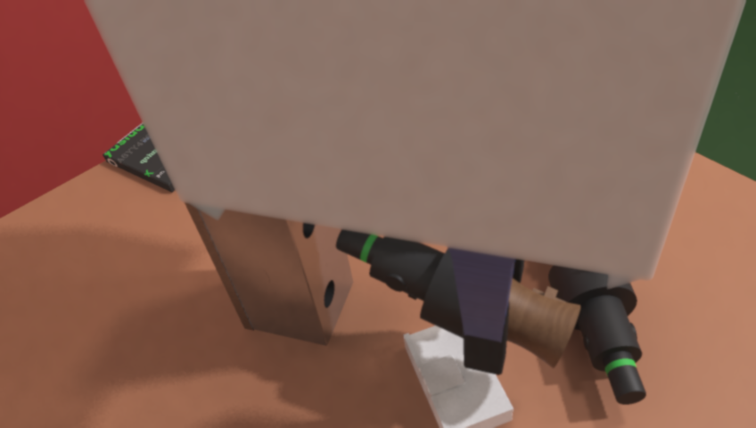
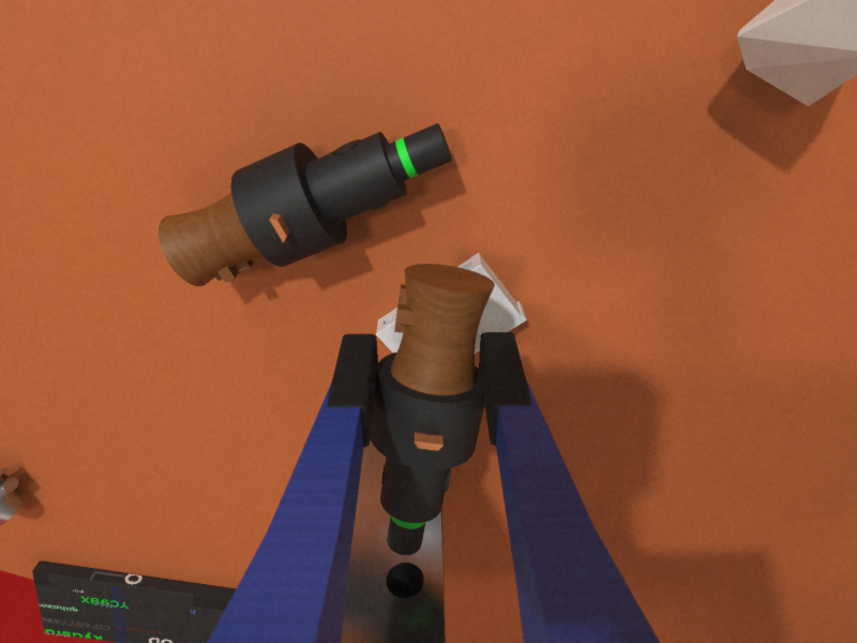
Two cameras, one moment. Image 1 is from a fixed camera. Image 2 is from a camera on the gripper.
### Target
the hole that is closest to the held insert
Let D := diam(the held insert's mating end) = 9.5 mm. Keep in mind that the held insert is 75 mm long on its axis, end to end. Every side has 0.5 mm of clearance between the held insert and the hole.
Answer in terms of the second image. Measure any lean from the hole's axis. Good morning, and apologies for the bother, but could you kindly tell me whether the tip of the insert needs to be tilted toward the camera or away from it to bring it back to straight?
Away

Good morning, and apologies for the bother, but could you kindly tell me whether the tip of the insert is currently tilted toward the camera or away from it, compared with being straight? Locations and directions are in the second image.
Toward

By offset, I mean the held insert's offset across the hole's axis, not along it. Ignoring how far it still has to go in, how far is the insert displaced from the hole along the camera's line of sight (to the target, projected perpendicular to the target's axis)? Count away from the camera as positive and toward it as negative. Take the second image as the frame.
+3.7 mm

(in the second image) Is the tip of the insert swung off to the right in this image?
No.
